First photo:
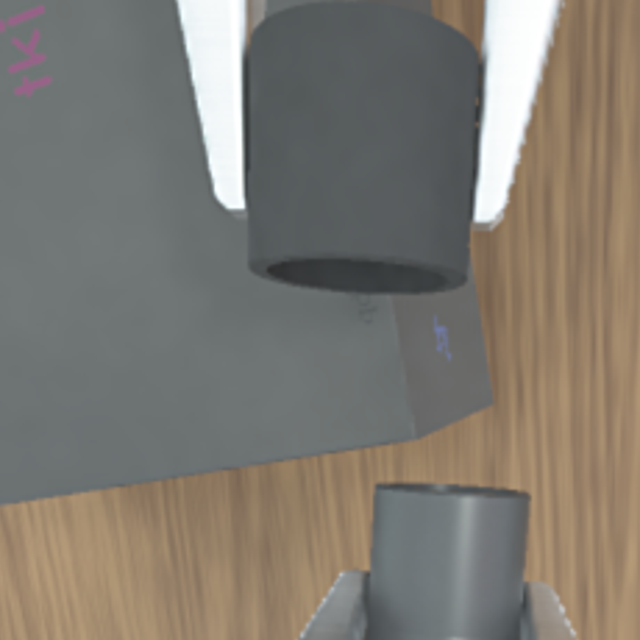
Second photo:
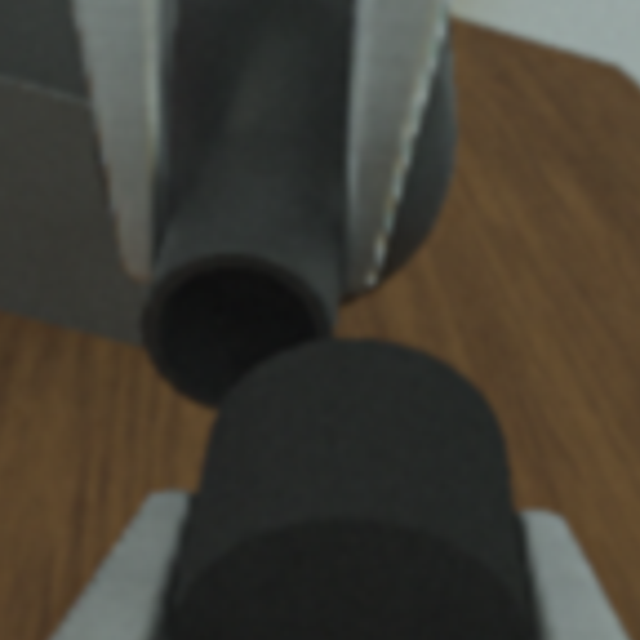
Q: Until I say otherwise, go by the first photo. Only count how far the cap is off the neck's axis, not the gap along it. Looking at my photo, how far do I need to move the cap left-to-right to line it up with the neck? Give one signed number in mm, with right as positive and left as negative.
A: +15 mm
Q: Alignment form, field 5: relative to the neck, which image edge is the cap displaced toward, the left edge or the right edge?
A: Left edge
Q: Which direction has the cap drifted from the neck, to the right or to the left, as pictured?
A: It has drifted to the left.
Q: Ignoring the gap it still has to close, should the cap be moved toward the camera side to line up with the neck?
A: No
